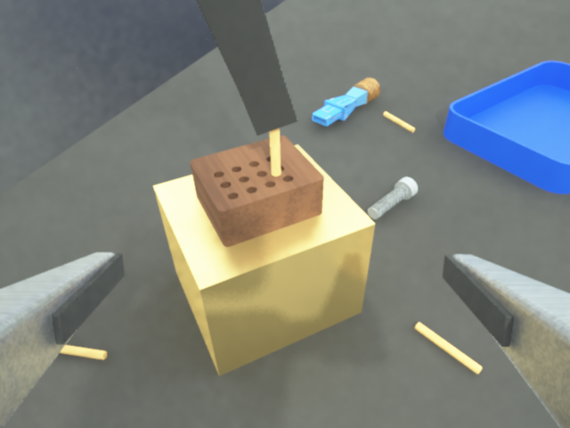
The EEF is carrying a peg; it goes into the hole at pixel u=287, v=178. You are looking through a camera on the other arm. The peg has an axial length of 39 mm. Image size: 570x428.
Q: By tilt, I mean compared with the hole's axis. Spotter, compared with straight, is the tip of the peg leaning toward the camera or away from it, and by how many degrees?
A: Toward the camera, 5°

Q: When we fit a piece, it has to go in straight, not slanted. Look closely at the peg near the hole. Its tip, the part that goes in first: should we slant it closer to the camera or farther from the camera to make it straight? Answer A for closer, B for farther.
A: B

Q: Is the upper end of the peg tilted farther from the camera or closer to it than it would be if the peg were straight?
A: farther

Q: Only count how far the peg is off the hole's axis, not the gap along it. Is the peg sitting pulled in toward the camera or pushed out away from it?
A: Pushed out away from the camera, 2.8 mm.

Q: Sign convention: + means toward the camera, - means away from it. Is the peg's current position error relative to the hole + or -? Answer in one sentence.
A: The error is -.

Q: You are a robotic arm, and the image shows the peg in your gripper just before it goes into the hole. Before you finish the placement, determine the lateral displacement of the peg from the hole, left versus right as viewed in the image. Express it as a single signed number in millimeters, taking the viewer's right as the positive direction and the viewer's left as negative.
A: -5.5 mm
